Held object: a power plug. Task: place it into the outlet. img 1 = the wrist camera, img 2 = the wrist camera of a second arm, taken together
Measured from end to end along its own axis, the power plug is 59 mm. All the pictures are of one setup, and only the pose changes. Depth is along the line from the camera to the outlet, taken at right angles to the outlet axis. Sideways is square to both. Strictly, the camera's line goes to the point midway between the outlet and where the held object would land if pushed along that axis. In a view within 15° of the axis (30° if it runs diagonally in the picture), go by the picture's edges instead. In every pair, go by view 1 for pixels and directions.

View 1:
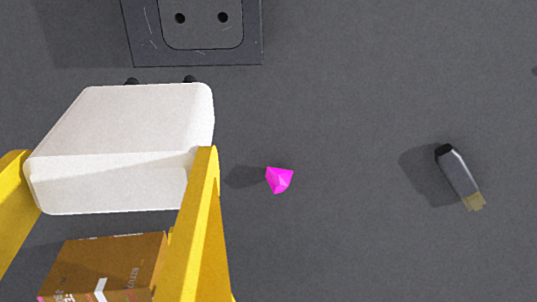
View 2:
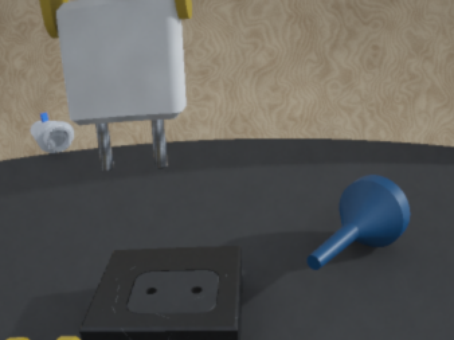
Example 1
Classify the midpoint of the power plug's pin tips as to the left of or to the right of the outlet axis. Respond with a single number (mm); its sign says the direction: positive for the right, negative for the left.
-3.7
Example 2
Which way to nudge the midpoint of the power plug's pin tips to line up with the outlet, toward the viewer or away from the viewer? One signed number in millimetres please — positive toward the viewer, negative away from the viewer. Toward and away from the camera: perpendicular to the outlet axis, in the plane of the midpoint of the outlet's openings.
6.4
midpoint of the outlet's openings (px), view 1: (201, 17)
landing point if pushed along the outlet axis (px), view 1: (187, 26)

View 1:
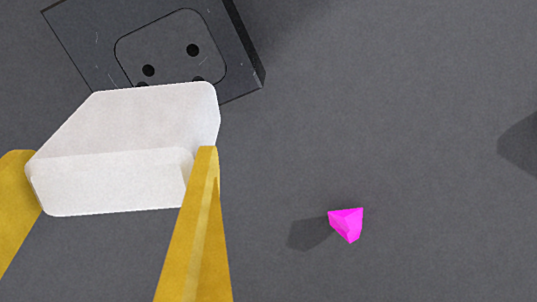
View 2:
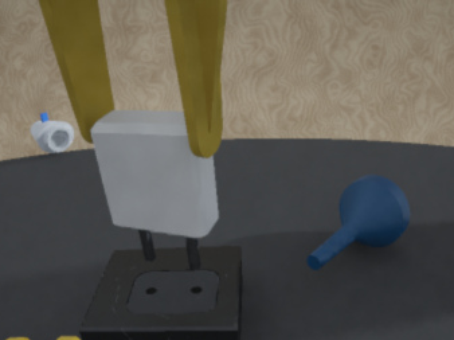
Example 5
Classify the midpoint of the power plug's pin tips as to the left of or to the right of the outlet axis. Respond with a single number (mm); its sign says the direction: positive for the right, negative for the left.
4.3
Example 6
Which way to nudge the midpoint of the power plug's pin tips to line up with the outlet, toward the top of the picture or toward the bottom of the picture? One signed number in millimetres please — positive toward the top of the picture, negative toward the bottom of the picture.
3.7
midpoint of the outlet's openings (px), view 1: (170, 60)
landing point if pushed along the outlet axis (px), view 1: (182, 70)

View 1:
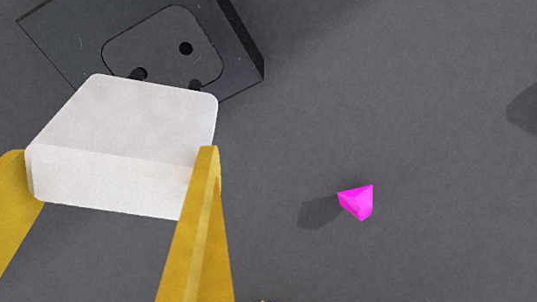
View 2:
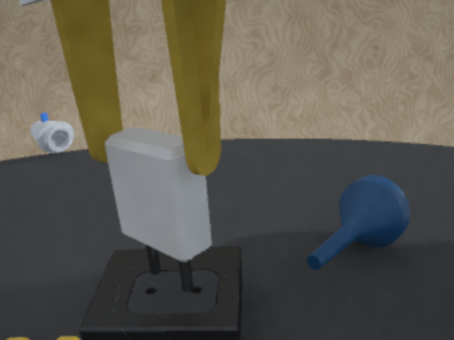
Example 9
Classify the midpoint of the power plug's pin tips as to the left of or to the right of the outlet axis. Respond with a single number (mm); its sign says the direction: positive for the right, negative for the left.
3.9
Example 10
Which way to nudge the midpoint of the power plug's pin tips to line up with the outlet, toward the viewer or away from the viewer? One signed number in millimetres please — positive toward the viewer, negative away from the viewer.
1.4
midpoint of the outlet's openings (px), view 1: (162, 61)
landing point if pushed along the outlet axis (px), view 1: (171, 70)
